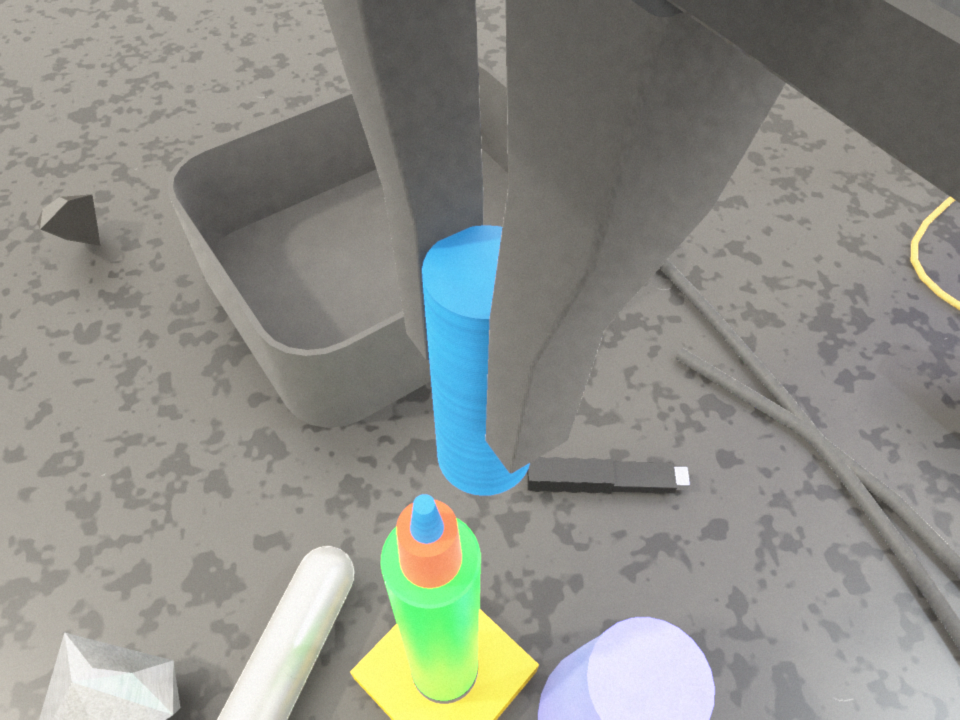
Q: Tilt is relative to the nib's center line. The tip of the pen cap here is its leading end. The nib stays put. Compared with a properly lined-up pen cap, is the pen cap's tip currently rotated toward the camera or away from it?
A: The tip is rotated 2.2° toward the camera.
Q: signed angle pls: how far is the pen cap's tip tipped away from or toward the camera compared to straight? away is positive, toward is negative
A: -2.2°
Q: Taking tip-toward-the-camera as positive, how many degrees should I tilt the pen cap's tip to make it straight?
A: -2.2 degrees
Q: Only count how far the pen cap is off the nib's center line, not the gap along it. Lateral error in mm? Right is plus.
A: 11.2 mm
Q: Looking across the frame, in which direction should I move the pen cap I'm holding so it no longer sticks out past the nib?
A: To the left.
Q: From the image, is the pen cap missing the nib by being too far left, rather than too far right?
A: No
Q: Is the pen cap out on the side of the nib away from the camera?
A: Yes
